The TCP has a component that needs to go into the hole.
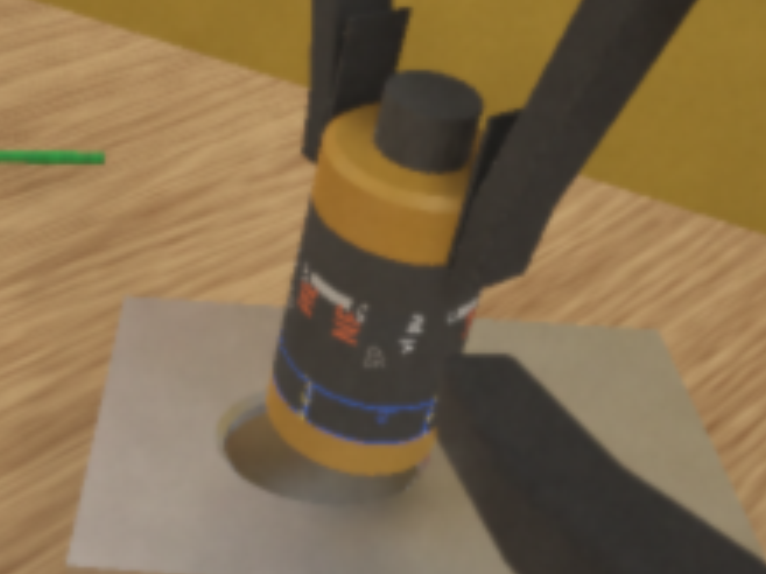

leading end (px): (349, 419)
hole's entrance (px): (321, 441)
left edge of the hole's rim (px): (224, 430)
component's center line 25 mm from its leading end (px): (372, 330)
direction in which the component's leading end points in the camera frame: [-0.11, 0.84, 0.53]

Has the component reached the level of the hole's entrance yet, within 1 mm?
no
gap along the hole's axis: 7.9 mm
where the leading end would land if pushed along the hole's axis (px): (346, 450)

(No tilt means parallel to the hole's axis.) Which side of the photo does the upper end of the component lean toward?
The right.

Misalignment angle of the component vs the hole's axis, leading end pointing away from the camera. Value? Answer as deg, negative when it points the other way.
9

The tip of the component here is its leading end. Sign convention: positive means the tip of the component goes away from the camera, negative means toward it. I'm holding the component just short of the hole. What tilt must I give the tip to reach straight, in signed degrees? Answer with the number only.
-9
